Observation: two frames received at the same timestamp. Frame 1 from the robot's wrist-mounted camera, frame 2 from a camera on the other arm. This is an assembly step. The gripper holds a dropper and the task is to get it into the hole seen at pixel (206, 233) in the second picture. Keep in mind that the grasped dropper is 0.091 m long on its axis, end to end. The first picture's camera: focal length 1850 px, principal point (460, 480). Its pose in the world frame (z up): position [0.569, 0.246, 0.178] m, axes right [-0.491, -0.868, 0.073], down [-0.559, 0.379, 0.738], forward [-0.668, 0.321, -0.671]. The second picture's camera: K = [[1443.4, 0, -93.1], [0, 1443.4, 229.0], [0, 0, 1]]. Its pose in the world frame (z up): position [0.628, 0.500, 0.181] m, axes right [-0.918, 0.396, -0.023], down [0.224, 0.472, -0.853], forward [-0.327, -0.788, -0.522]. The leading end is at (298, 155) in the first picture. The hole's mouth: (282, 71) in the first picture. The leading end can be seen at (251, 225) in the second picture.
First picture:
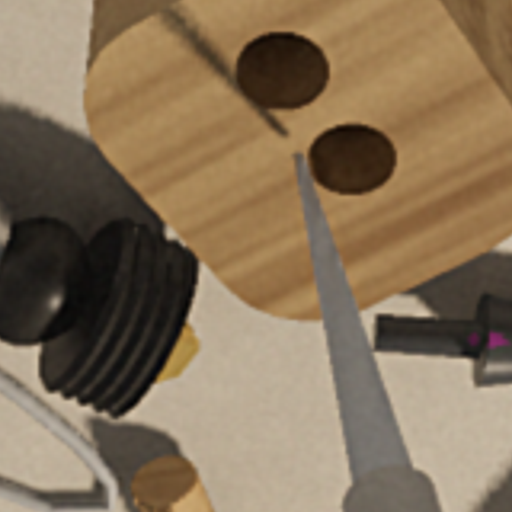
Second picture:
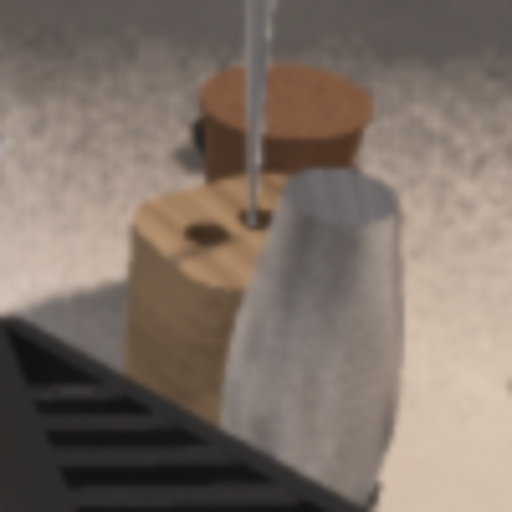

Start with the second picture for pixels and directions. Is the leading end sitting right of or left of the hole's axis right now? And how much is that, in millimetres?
right, 8.5 mm
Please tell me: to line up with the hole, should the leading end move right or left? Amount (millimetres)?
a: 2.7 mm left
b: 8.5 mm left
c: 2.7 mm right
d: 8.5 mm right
b
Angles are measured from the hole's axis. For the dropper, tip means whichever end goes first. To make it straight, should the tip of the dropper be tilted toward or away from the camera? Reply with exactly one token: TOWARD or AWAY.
AWAY
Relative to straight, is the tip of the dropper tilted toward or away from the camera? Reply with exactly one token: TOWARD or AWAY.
TOWARD
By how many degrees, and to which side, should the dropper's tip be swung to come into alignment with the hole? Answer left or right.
4 degrees, left
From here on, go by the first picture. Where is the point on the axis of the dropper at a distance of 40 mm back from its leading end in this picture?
(370, 429)
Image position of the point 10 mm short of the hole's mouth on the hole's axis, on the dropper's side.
(283, 136)
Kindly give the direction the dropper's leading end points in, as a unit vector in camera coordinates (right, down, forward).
[-0.21, -0.68, 0.70]
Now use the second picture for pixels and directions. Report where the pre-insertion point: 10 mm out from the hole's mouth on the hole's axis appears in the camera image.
(210, 189)
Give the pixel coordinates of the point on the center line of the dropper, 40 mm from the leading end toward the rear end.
(258, 26)
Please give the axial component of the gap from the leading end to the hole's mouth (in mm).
1.6 mm
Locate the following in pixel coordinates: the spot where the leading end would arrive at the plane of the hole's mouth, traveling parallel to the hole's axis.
(251, 233)
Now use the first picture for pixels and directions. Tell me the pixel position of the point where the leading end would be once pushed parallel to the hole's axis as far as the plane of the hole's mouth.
(298, 145)
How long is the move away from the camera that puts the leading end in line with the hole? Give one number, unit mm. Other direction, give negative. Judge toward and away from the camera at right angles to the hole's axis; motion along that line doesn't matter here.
-8.6
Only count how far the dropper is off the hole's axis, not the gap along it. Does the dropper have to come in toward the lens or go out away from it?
in
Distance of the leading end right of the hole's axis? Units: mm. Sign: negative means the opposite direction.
1.4
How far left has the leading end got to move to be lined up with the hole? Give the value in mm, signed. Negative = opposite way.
1.4
